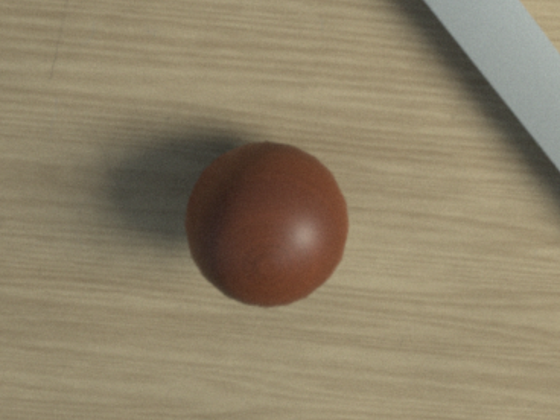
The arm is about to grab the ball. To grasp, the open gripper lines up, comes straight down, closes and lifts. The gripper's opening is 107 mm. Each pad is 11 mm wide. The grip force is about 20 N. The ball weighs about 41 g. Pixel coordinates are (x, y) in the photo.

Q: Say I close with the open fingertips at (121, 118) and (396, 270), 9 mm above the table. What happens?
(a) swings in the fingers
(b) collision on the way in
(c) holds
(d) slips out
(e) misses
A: c
